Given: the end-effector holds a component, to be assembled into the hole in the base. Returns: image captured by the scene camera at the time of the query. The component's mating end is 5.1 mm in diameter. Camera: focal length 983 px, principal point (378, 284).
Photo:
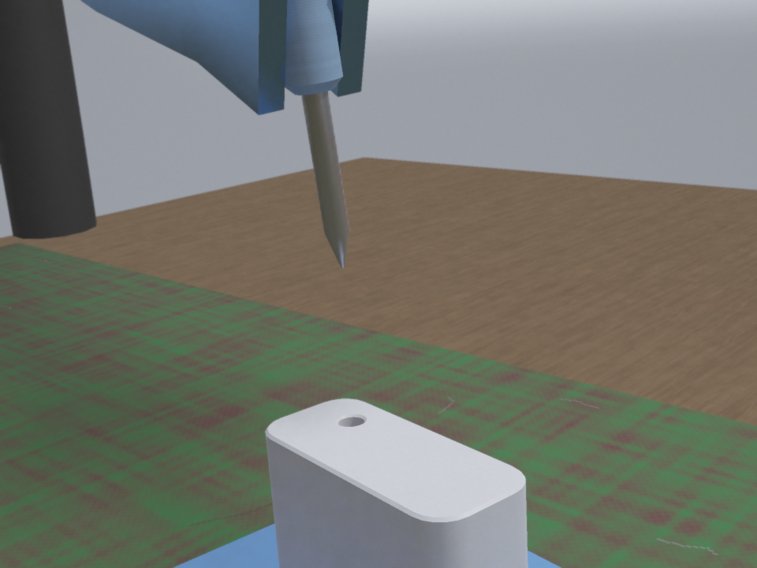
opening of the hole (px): (351, 420)
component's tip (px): (342, 267)
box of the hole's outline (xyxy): [338, 414, 364, 425]
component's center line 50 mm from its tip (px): (300, 9)
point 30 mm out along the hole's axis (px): (340, 282)
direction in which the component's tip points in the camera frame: [0.14, 0.93, 0.33]
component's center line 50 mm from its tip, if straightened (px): (322, 6)
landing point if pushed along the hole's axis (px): (354, 420)
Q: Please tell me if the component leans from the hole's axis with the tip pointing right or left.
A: right
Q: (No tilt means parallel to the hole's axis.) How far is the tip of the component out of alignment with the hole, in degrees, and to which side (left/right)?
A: 4.6 degrees, right
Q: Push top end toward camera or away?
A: away
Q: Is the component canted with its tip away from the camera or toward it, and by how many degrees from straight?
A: Tip away from the camera, 2.9°
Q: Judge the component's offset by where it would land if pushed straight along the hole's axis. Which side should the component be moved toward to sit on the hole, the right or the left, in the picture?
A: left
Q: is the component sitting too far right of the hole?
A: yes
